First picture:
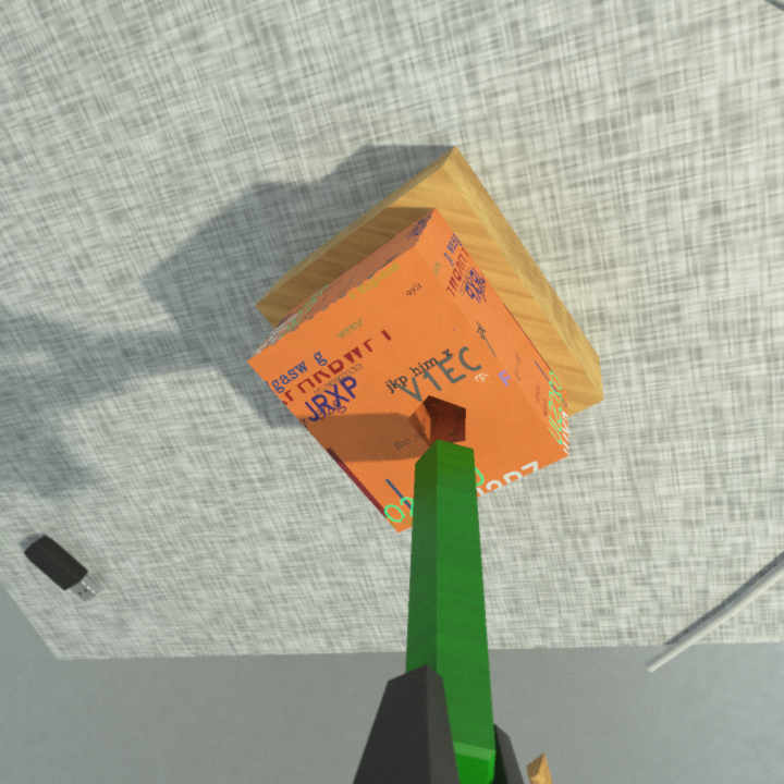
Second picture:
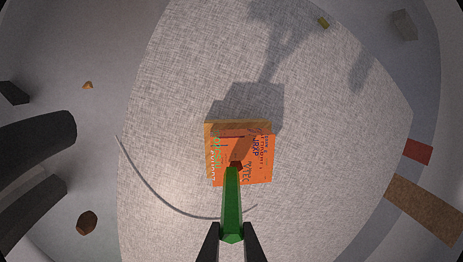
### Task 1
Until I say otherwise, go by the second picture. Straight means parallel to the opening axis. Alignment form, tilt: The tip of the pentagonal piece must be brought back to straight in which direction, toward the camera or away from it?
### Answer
The tip must be brought back 4° away from the camera.
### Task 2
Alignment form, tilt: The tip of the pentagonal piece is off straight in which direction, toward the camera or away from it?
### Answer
The tip is off straight by 4° toward the camera.
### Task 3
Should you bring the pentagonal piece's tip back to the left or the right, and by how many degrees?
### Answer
The left, 8°
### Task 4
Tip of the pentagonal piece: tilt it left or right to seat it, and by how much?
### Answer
Left by 8°
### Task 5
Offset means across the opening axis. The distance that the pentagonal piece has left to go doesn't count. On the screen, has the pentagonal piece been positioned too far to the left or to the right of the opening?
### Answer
It has been positioned too far to the left.
